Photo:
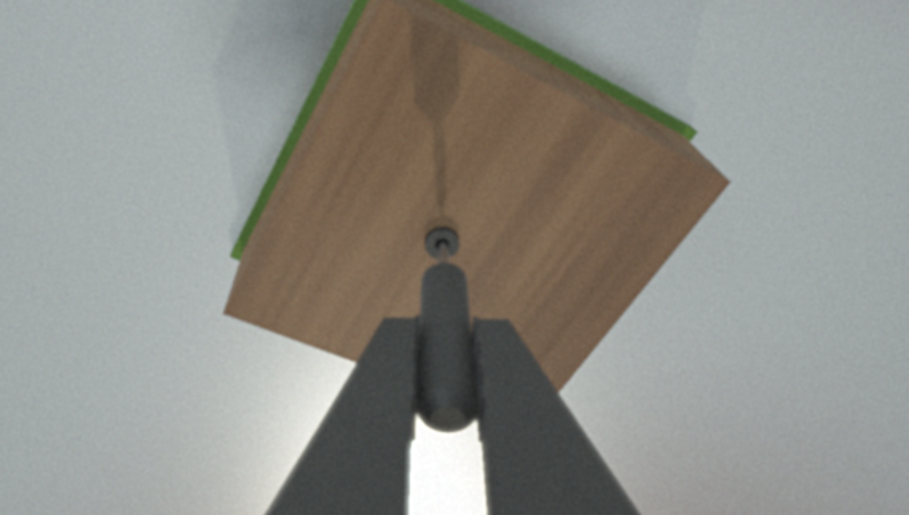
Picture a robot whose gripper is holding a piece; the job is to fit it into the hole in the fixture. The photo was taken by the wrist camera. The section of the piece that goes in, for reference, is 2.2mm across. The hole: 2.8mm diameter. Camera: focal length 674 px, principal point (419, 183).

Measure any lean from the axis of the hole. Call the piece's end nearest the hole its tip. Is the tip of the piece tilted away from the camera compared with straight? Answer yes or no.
yes
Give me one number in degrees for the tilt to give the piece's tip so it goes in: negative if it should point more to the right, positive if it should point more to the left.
+4°
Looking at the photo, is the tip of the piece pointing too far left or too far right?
It's pointing too far right.
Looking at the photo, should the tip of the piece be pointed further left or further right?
It should be pointed further left.
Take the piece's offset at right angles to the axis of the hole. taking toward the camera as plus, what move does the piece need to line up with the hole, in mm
-1.3 mm
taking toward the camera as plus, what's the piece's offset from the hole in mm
+1.3 mm
